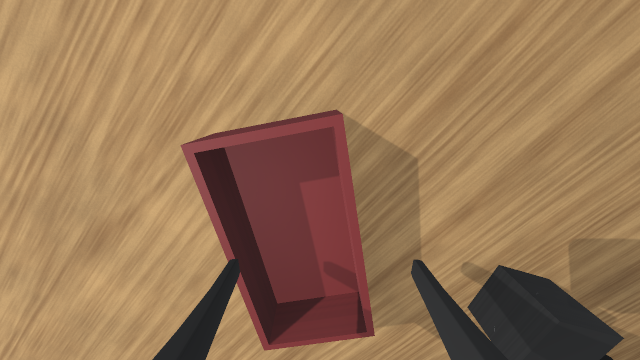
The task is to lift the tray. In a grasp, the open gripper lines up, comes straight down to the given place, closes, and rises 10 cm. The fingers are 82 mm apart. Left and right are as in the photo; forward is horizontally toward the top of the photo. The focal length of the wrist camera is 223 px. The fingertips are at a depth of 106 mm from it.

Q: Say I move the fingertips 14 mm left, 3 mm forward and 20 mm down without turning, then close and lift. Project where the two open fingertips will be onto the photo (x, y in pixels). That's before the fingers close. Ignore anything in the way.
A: (225, 236) and (373, 237)

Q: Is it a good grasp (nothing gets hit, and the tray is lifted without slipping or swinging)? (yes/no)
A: yes

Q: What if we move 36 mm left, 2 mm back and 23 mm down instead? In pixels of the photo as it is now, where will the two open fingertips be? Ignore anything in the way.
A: (190, 240) and (334, 240)

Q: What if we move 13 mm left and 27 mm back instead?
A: (219, 308) and (378, 308)

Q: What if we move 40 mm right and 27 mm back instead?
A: (323, 306) and (482, 307)
